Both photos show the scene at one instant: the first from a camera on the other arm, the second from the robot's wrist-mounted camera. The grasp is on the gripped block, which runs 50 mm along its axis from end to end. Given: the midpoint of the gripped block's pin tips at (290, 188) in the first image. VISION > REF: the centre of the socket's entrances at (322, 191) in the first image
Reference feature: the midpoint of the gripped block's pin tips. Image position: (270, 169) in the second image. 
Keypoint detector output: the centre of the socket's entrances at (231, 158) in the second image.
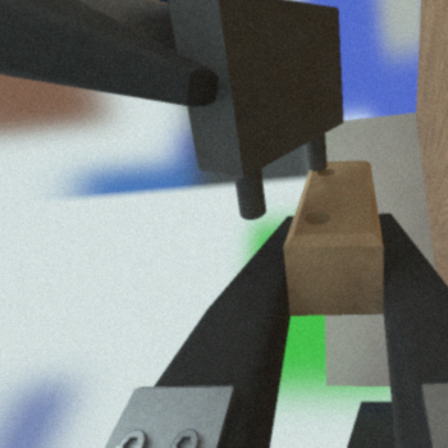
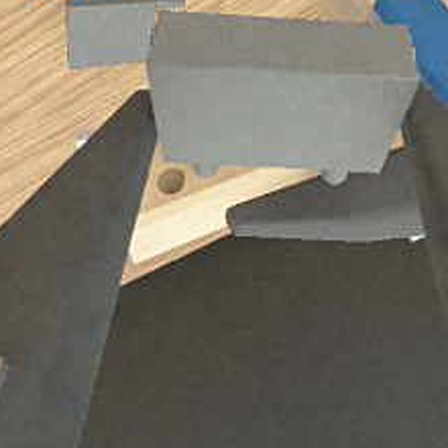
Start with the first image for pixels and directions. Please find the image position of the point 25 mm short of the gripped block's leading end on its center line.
(282, 103)
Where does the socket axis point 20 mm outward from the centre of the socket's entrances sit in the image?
(319, 130)
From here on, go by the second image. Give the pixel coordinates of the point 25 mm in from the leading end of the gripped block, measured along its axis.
(276, 116)
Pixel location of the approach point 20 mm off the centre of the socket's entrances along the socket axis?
(230, 117)
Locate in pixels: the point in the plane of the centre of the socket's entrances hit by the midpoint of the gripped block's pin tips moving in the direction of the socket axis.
(269, 178)
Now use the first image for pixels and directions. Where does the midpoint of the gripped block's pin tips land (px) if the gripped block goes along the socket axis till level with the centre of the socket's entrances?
(291, 203)
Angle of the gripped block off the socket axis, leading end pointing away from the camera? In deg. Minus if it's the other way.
0
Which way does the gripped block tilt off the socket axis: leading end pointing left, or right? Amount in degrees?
Right, 1°
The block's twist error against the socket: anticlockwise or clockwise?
The twist error is clockwise.
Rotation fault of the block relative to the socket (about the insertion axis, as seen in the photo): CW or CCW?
CW
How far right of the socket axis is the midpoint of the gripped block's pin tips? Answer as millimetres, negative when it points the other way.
-10
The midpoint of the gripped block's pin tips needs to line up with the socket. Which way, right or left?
Right
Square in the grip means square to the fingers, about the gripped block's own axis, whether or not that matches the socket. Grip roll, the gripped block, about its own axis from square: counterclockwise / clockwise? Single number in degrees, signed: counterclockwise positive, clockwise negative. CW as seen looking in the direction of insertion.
-1
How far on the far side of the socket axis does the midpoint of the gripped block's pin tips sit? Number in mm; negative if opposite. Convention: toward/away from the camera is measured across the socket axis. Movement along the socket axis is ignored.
-6
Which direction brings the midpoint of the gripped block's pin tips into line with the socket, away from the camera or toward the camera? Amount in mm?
Away, 6 mm
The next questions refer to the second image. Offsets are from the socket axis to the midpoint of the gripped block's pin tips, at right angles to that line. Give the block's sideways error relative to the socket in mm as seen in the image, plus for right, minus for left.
+10 mm
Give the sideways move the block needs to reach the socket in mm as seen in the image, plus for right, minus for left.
-10 mm
